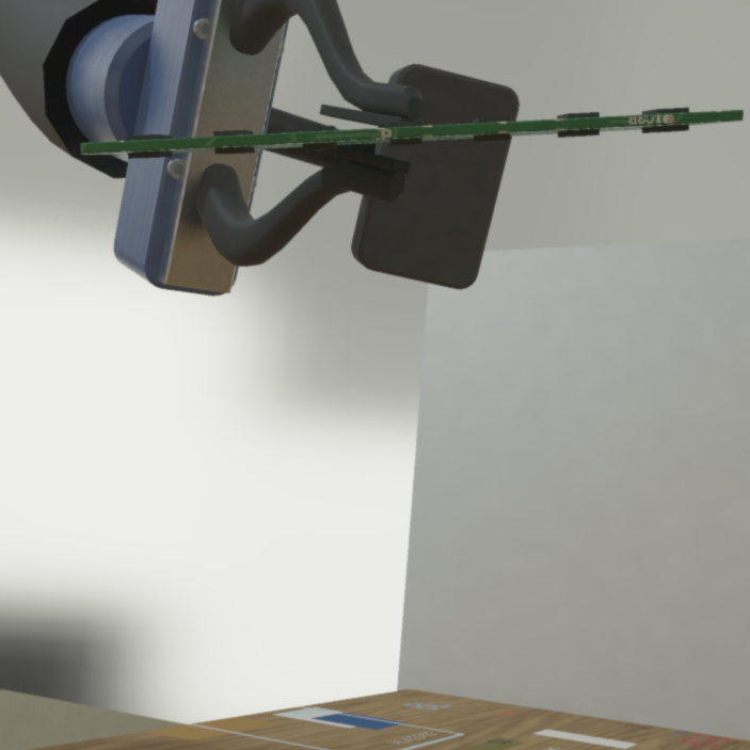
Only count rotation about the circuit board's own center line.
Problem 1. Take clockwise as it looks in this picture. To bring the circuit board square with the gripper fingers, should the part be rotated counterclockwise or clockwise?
Clockwise
